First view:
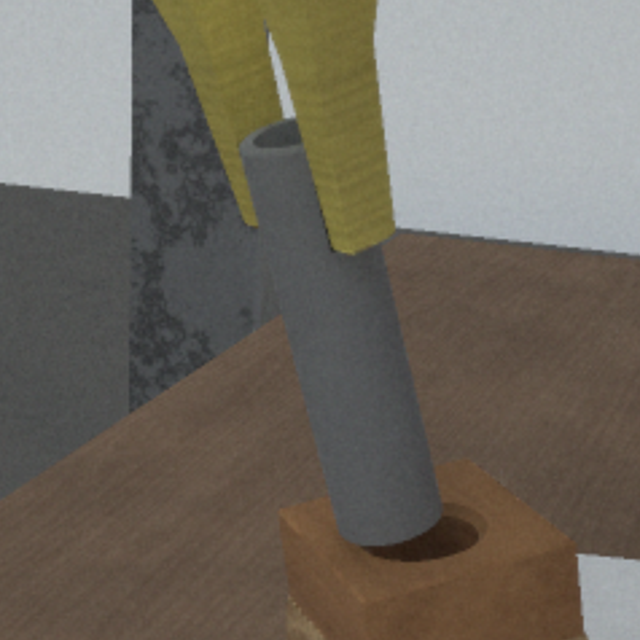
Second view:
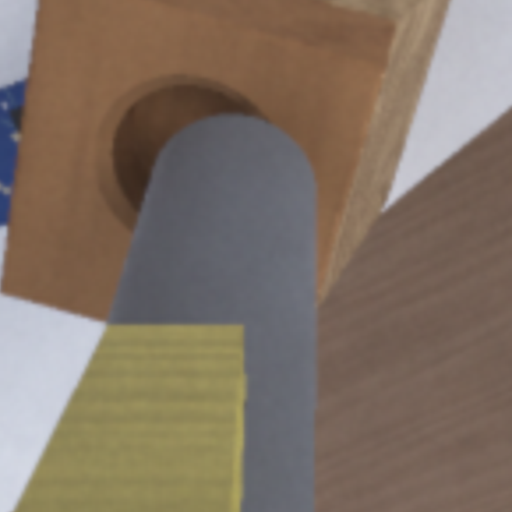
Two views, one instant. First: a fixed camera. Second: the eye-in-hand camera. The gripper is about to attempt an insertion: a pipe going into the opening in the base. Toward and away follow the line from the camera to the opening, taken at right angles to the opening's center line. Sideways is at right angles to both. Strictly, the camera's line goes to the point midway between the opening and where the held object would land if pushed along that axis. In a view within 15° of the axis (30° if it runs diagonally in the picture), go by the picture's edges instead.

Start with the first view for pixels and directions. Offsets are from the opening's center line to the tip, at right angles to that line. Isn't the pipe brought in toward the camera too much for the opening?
Yes
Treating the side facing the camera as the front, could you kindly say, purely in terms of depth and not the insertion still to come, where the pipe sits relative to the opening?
In front of it
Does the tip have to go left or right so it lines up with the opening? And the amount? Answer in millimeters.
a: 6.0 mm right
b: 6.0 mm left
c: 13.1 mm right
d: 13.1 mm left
a
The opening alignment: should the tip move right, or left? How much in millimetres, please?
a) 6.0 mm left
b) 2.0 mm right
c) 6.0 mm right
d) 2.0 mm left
c
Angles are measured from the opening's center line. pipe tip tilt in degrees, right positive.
6
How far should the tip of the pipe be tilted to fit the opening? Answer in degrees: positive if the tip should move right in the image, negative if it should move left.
-6°
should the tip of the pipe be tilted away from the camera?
no
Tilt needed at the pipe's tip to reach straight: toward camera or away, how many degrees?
Toward, 4°
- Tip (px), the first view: (390, 517)
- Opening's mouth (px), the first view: (422, 531)
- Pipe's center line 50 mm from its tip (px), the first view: (333, 290)
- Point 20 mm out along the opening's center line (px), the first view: (411, 440)
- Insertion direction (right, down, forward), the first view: [0.14, 0.93, 0.33]
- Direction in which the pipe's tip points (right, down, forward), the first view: [0.24, 0.89, 0.38]
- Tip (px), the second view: (233, 192)
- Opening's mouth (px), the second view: (189, 170)
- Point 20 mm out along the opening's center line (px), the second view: (153, 234)
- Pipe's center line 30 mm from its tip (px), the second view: (216, 307)
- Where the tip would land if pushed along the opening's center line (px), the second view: (241, 175)
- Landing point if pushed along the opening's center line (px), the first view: (393, 542)
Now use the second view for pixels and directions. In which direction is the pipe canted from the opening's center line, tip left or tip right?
Left
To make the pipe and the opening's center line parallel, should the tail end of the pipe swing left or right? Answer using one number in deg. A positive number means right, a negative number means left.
-6
